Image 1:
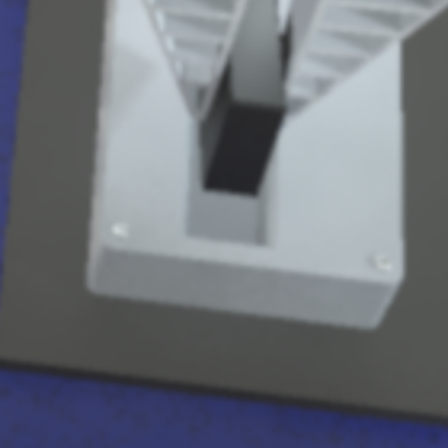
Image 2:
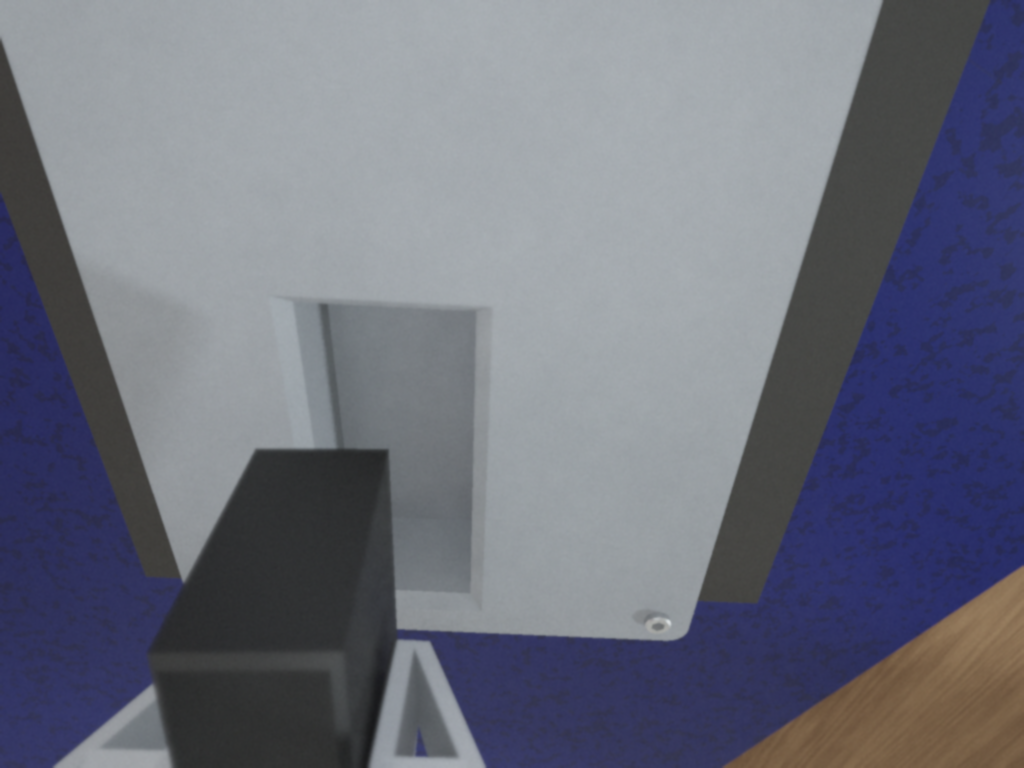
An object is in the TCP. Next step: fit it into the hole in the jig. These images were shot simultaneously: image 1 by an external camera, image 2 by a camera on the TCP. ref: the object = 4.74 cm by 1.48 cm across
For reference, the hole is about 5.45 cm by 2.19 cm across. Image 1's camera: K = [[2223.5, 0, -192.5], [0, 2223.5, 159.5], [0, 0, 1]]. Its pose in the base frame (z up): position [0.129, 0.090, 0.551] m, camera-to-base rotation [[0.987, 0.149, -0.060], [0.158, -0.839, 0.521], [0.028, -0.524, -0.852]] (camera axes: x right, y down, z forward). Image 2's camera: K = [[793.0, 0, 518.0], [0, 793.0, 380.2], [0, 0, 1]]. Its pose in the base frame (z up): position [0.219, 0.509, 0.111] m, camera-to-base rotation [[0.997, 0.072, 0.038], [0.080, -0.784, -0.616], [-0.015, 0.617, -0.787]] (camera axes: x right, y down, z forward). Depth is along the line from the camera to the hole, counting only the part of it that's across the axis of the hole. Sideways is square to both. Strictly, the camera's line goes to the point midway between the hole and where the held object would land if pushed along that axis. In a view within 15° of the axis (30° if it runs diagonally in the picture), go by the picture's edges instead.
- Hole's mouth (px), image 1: (230, 152)
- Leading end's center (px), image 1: (224, 133)
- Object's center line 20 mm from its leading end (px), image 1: (242, 79)
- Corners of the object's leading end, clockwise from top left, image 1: (198, 73), (244, 79), (252, 197), (203, 191)
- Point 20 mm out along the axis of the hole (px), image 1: (244, 113)
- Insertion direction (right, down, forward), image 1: [-0.03, 0.52, 0.85]
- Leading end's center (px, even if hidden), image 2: (338, 609)
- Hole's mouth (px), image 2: (393, 479)
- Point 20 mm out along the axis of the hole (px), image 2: (369, 600)
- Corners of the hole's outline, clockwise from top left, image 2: (288, 310), (475, 320), (469, 603), (332, 597)
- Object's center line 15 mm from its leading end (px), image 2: (314, 703)
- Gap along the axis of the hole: 17.5 mm
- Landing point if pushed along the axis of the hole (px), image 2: (361, 506)
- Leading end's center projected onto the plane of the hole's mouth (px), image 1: (212, 168)

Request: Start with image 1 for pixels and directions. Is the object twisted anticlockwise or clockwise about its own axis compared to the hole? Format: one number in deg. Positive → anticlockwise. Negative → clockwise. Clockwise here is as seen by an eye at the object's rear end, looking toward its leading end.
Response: 1

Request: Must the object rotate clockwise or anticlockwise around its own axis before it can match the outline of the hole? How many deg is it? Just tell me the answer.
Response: 1 degree clockwise

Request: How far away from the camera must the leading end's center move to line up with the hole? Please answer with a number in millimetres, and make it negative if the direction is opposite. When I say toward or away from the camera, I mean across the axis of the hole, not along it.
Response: 6.6

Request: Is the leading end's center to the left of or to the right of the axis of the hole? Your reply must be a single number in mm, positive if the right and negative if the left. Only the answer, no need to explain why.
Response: -3.2

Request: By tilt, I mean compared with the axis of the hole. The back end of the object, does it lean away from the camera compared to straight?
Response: Yes

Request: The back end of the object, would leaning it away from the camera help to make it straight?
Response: No

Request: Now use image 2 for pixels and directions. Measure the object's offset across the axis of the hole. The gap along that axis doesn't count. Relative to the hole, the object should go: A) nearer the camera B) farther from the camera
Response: A
